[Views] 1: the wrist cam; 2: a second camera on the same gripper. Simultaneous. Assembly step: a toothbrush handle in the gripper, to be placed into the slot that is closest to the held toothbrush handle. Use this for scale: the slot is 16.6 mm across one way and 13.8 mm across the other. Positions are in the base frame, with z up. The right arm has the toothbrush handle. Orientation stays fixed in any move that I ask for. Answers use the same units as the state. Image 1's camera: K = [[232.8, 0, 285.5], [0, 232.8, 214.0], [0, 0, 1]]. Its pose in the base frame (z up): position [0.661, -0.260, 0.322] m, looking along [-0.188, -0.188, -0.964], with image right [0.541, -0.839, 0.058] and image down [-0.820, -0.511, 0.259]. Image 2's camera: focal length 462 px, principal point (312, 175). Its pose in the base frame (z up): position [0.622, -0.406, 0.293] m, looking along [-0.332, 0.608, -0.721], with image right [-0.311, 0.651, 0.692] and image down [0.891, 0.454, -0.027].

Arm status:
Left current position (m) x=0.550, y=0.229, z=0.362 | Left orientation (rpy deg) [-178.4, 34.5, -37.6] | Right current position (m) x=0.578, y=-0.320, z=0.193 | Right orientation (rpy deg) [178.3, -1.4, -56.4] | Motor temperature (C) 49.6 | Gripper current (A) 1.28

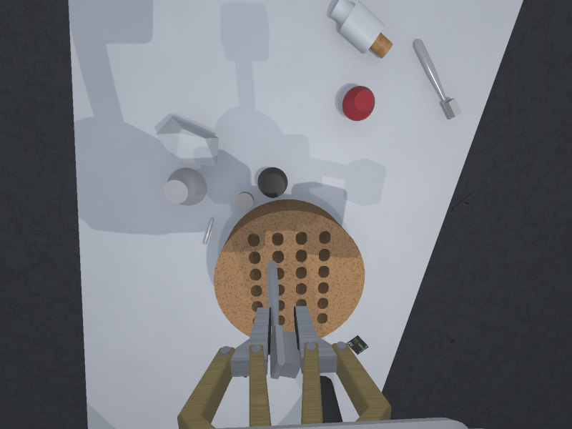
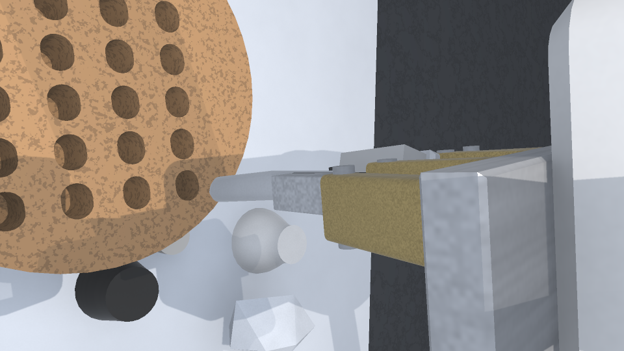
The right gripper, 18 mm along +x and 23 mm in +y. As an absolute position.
x=0.596, y=-0.297, z=0.193
